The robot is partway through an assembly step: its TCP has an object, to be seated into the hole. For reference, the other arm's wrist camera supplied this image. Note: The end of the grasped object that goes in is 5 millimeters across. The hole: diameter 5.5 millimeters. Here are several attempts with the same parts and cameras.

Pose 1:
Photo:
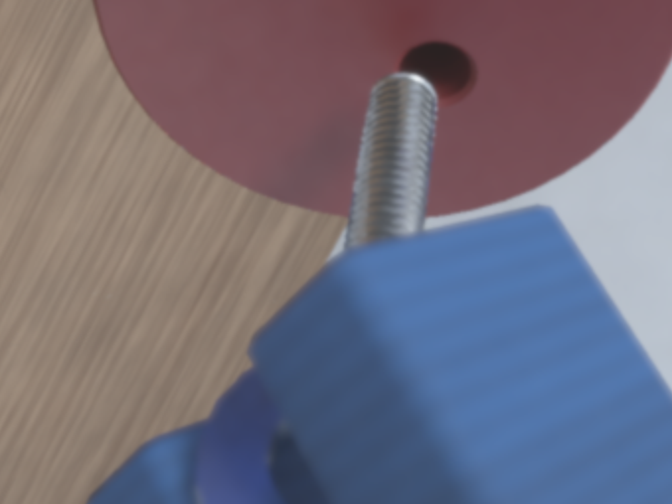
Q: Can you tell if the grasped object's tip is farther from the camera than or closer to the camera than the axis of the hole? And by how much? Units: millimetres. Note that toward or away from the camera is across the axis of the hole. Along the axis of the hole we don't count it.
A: 0.5 mm closer
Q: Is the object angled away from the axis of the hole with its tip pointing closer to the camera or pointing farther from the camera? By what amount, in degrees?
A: 3° farther
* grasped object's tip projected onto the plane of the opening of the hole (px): (403, 71)
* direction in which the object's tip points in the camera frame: [0.09, -0.72, 0.69]

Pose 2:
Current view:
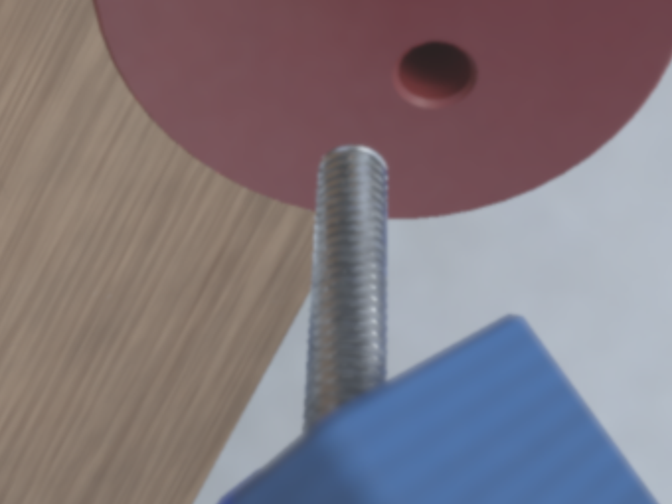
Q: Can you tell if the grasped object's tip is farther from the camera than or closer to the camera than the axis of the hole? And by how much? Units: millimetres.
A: 1.9 mm farther
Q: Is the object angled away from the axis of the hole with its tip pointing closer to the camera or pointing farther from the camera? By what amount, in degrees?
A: 0°
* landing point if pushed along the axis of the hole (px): (355, 95)
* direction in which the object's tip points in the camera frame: [0.00, -0.76, 0.66]
